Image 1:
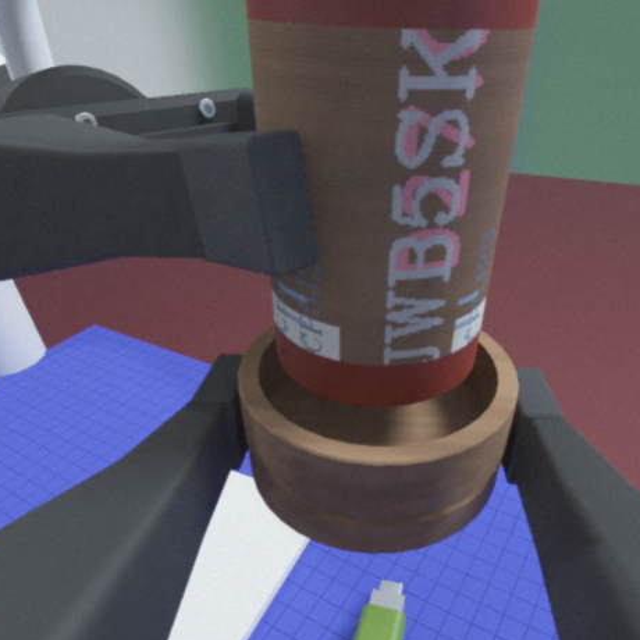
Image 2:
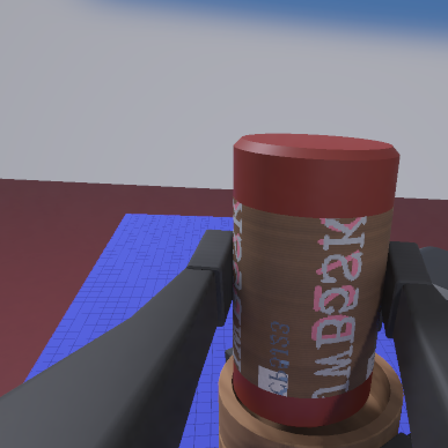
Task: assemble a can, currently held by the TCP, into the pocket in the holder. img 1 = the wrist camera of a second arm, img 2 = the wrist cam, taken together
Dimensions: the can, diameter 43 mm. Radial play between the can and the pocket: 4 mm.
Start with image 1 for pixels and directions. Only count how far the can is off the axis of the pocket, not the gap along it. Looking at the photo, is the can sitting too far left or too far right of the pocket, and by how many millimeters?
Too far left, 0.7 mm
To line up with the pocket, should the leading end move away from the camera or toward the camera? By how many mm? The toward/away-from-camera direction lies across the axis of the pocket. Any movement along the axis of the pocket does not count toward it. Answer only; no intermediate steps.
4.4 mm toward
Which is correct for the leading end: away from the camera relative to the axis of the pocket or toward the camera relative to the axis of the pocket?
away
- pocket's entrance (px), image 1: (378, 364)
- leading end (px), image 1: (375, 351)
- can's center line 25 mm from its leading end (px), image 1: (380, 243)
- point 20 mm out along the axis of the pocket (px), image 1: (382, 278)
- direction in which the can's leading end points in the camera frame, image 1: [-0.03, 0.80, 0.60]
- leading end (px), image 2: (301, 383)
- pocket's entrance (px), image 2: (311, 378)
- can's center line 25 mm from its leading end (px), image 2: (306, 313)
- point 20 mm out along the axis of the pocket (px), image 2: (315, 323)
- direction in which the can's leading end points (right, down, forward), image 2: [-0.05, 0.94, 0.33]
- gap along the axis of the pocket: 0.2 mm
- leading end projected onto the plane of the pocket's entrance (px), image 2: (301, 383)
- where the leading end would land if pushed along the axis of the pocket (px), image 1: (375, 352)
